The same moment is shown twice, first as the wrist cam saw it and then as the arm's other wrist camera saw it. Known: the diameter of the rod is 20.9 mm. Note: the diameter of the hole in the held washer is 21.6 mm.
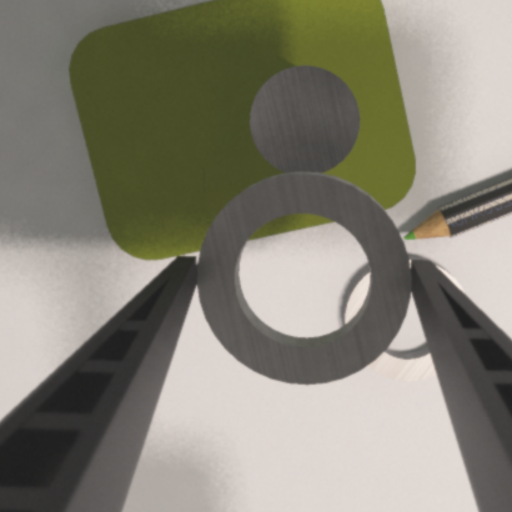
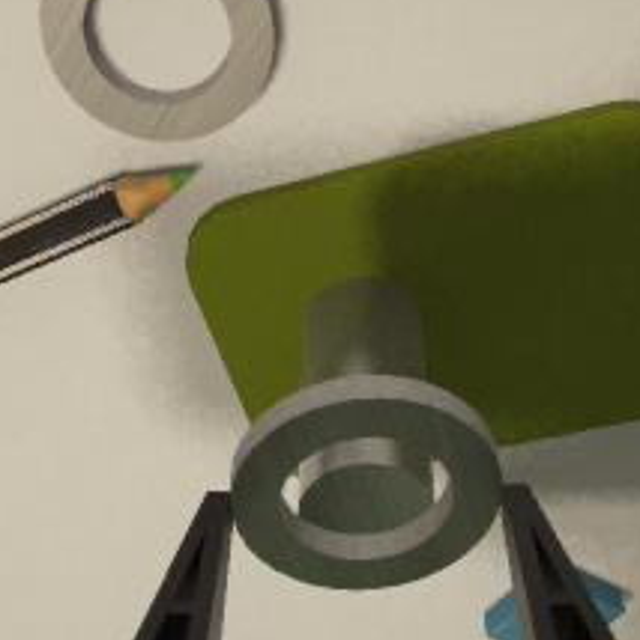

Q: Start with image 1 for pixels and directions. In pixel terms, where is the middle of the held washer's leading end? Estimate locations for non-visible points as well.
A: x=303, y=273
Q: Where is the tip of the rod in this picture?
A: x=304, y=121
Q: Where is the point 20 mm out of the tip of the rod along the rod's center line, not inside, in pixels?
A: x=304, y=123
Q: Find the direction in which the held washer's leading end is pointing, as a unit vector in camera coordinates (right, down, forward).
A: [0.10, -0.09, 0.99]
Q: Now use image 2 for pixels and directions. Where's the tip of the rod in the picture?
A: x=366, y=513
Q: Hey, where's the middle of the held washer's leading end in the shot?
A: x=364, y=476
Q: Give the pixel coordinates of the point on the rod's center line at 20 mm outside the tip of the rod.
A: x=369, y=614
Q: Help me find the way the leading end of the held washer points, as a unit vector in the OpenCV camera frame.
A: [-0.05, -0.73, 0.68]
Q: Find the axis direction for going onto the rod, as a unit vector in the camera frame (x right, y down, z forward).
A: [0.01, -0.73, 0.69]
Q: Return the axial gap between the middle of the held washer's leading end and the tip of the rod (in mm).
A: 17.8 mm
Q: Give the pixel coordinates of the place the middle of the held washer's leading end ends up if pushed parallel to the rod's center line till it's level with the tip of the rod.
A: x=362, y=387
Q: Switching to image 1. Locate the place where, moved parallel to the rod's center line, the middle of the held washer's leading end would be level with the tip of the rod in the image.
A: x=304, y=249
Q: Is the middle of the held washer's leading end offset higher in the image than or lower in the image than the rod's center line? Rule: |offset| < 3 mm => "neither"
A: Lower
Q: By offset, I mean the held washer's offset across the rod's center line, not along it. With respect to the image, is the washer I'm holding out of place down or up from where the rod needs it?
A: down
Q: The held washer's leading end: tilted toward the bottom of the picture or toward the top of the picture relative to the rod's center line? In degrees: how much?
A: Down, 0.5°
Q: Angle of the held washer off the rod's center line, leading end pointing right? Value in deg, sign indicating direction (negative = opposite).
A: 3.3
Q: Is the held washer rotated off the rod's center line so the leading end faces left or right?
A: Right
